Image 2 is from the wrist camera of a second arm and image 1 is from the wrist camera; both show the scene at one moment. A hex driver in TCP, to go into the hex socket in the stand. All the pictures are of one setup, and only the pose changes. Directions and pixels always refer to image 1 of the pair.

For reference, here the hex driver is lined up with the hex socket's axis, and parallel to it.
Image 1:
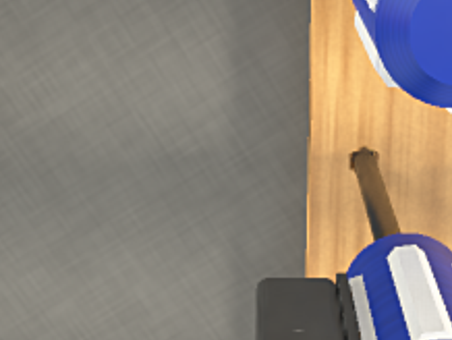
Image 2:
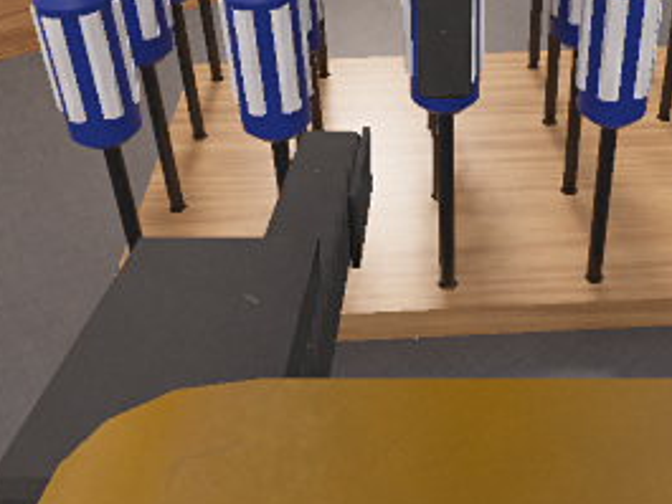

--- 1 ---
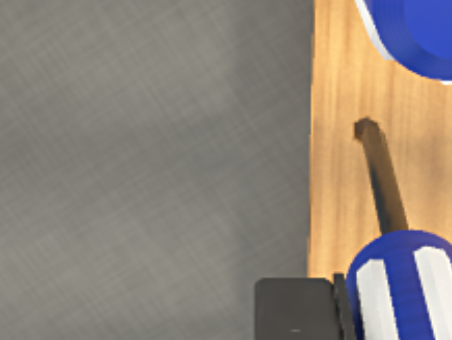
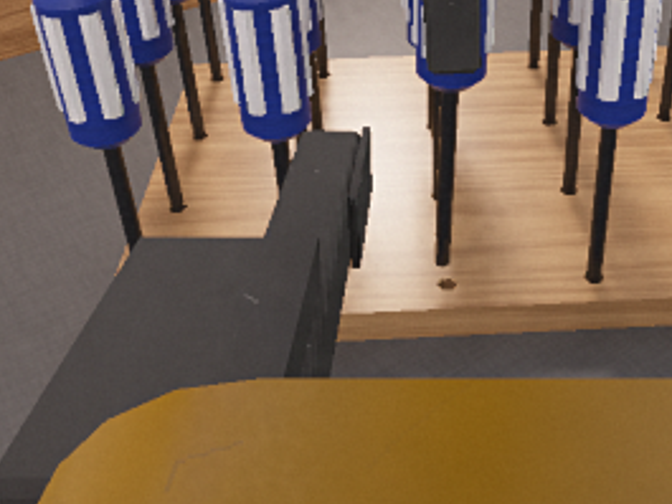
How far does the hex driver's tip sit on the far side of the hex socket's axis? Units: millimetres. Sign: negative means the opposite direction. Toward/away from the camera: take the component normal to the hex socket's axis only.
-1.0

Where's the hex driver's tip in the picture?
(372, 134)

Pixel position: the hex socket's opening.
(365, 130)

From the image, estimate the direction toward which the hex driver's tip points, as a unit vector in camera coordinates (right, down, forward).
[0.02, -0.44, 0.90]

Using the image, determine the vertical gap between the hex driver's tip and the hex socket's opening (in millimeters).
6.9

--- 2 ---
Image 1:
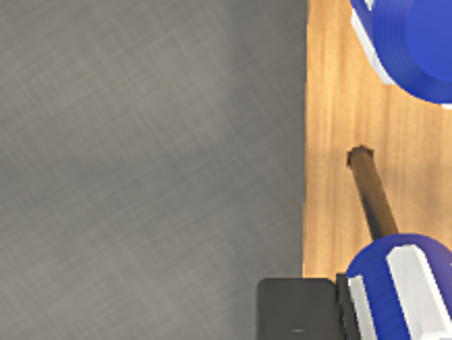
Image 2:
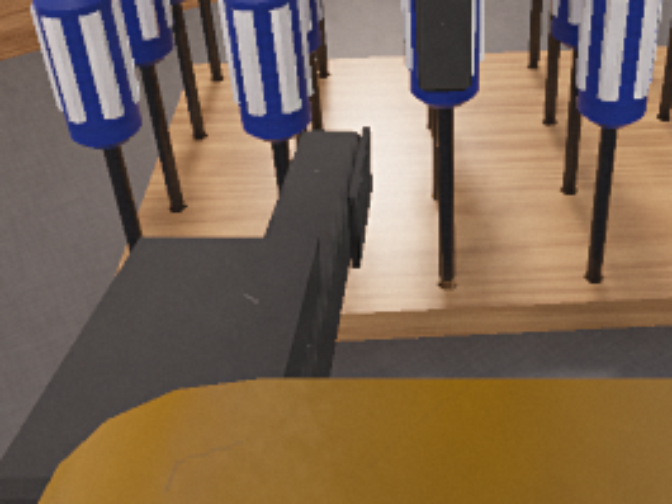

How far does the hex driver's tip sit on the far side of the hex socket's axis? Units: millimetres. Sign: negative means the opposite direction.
-0.1

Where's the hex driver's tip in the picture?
(361, 162)

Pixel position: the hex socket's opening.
(360, 158)

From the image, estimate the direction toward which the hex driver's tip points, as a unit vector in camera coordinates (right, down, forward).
[-0.01, -0.37, 0.93]

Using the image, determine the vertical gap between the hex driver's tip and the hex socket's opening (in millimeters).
2.3

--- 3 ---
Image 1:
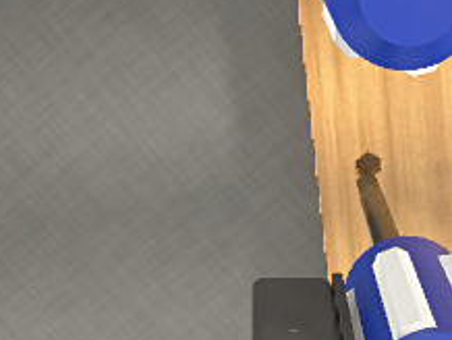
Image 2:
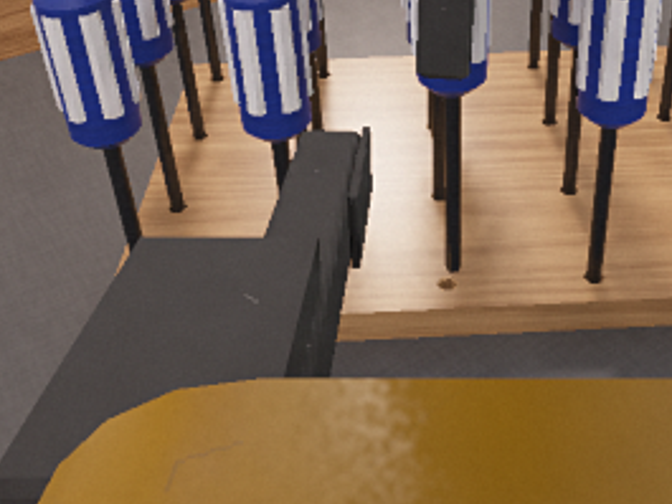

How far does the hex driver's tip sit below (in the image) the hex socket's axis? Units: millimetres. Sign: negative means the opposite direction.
1.8

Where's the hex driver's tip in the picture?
(366, 183)

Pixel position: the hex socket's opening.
(368, 165)

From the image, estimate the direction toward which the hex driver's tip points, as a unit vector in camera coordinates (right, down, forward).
[0.01, -0.32, 0.95]

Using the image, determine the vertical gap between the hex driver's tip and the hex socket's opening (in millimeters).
6.3

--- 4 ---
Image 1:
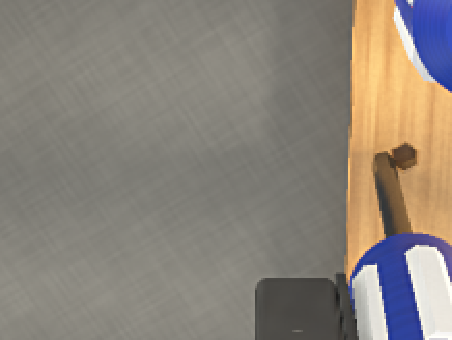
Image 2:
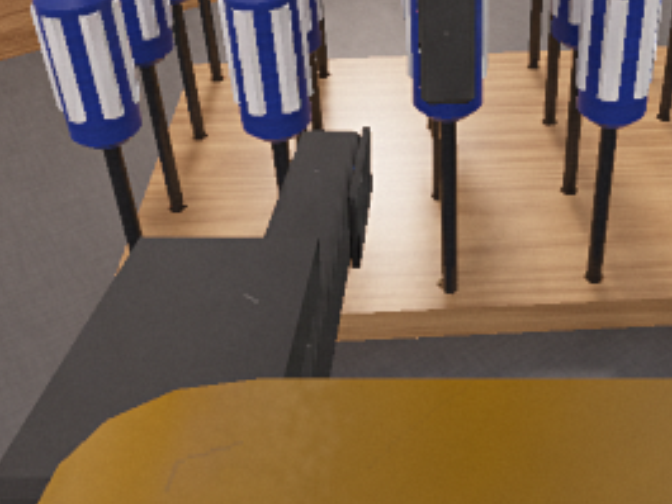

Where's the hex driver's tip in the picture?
(382, 162)

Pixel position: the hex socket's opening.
(404, 158)

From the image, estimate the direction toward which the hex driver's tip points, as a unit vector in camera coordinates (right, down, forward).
[0.04, -0.37, 0.93]

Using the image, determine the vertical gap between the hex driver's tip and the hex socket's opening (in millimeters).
1.3
